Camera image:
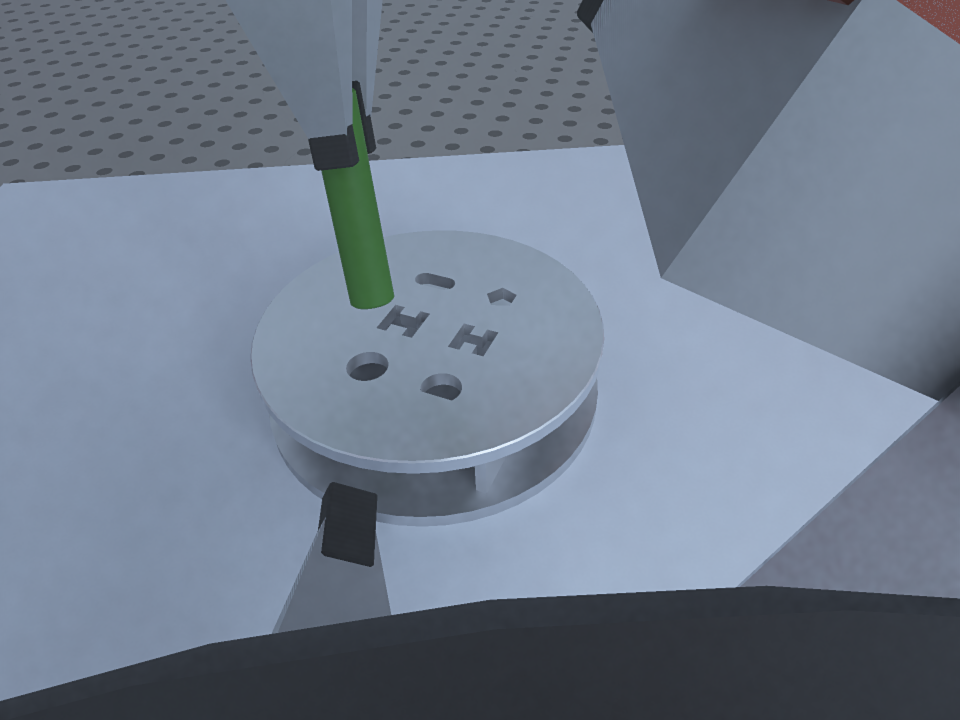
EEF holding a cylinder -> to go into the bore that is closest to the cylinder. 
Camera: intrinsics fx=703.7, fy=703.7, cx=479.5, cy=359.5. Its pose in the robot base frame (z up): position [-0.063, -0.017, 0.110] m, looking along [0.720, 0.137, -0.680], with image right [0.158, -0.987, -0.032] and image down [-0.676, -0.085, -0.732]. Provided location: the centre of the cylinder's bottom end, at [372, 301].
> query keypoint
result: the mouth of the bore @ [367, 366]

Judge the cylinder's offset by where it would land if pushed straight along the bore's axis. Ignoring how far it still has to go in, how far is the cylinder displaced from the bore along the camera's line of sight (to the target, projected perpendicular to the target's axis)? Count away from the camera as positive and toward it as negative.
-2 mm

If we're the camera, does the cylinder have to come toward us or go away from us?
away from us

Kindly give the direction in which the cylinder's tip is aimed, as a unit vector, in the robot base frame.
[-0.28, -0.14, -0.95]

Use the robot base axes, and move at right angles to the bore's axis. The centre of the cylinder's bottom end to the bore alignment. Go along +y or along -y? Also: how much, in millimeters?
+y, 5 mm

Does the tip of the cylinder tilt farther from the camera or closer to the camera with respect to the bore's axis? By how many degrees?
closer, 18.2°

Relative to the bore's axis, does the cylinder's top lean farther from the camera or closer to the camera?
farther

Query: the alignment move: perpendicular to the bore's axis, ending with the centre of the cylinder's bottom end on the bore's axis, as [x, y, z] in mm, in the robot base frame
[-0.1, 4.5, 0.0]
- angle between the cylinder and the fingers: 0.0°

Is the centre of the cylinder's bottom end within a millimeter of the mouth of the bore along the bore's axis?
no
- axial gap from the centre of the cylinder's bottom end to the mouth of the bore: 22 mm
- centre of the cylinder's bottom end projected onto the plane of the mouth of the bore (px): [384, 367]
